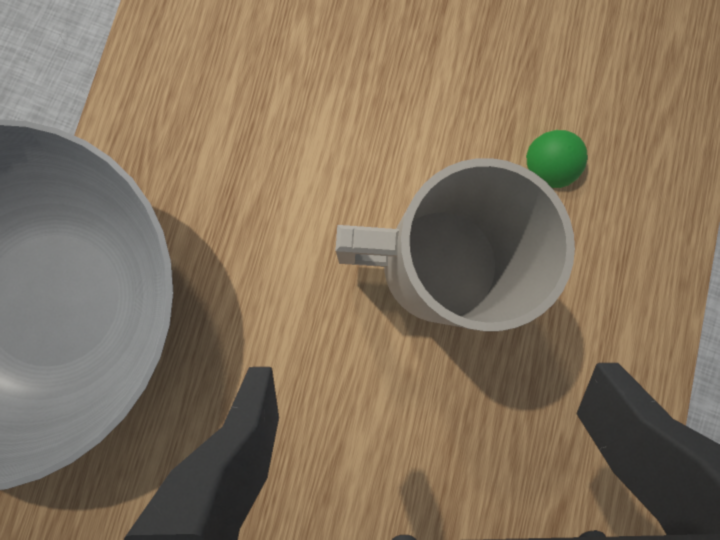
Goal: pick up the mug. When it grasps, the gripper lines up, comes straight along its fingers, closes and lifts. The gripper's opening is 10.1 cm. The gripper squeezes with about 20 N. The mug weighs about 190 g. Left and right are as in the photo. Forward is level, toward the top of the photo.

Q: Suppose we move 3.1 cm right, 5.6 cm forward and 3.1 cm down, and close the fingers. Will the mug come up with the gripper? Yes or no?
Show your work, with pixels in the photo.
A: Open fingertips: (366, 239) and (606, 238)
Their height above the table: 8.5 cm
Way in: clear.
The fingers overlap it by 0.8 cm from their tips.
Width at the pads: 7.2 cm
Once gripped, the pads press on it about 5° from head-on.
Weight: about 190 g
Center of mass: (445, 256)
The pads can hold that.
Answer: Yes

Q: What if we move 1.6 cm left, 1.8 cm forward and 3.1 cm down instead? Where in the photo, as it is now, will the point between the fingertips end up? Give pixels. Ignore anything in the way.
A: (376, 329)

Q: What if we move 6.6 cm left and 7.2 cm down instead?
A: (272, 362)

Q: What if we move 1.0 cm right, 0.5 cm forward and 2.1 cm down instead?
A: (447, 366)

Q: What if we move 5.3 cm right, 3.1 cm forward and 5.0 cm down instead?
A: (522, 299)
